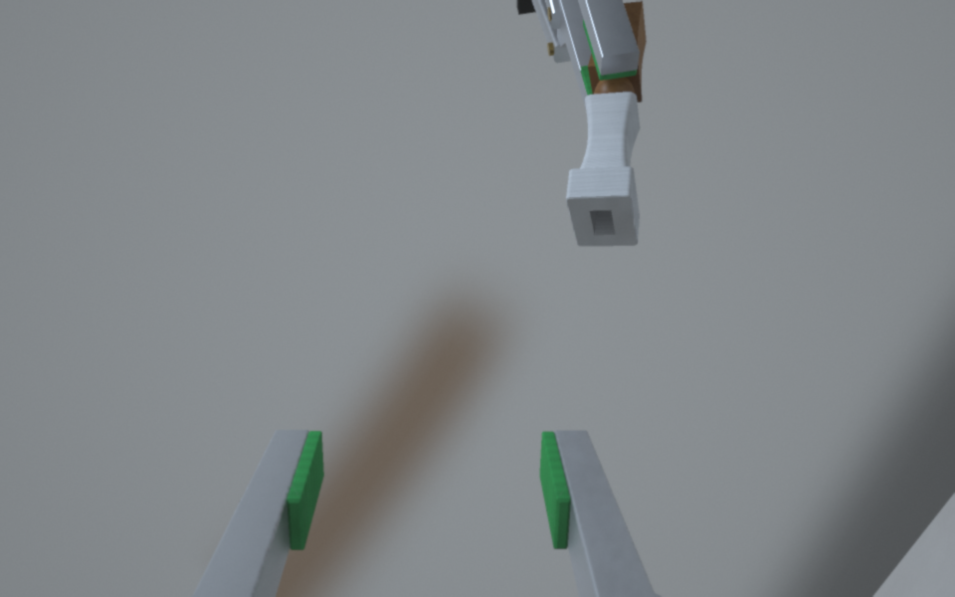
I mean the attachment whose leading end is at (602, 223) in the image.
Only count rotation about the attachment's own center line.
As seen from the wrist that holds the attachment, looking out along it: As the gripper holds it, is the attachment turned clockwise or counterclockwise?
Clockwise
